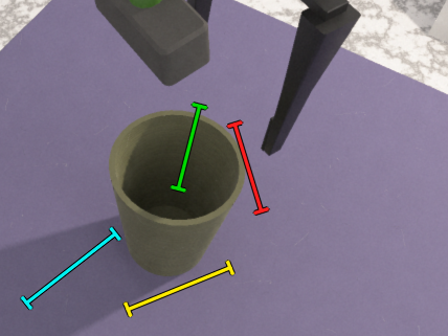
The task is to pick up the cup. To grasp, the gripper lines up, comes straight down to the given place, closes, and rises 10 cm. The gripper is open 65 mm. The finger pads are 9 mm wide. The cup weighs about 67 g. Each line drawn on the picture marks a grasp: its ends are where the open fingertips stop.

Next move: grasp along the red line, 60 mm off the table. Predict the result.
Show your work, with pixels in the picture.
Open fingertips: (234, 124) and (261, 210)
Way in: clear.
Between the pads: nothing. They close 8 mm to the side of it.
Answer: The fingers miss it, and close on air.
